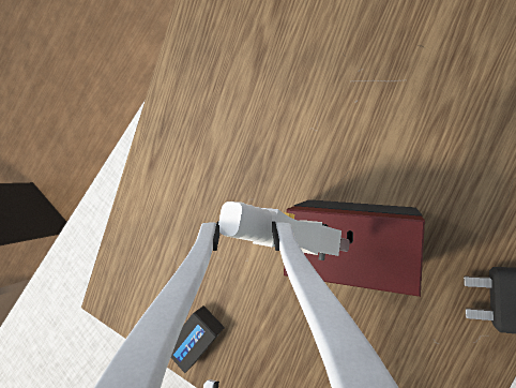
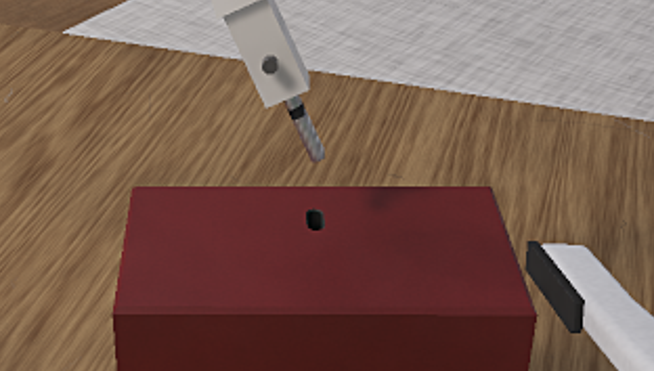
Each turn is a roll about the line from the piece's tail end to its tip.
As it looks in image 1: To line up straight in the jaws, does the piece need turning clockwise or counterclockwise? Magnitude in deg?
14.2° counterclockwise

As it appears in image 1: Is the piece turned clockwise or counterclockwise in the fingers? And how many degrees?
14.2° clockwise
